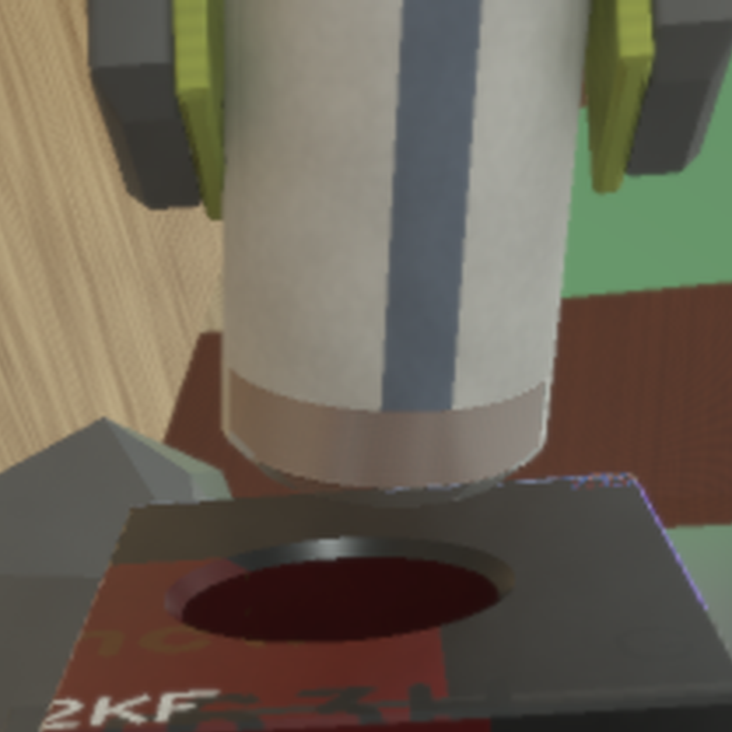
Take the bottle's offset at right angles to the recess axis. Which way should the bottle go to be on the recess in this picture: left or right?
left
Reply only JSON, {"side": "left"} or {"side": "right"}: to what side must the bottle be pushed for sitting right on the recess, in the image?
{"side": "left"}
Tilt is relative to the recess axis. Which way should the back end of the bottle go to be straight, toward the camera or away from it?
Away from the camera, by 8°.
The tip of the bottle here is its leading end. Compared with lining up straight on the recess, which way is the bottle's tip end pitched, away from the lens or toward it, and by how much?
Away from the lens, 8°
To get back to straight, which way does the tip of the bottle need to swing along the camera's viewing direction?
Toward the camera
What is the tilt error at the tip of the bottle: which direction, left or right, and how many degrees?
Left, 6°
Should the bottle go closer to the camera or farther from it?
Farther
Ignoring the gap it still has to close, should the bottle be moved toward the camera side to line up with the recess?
No
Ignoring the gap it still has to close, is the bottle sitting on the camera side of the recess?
Yes
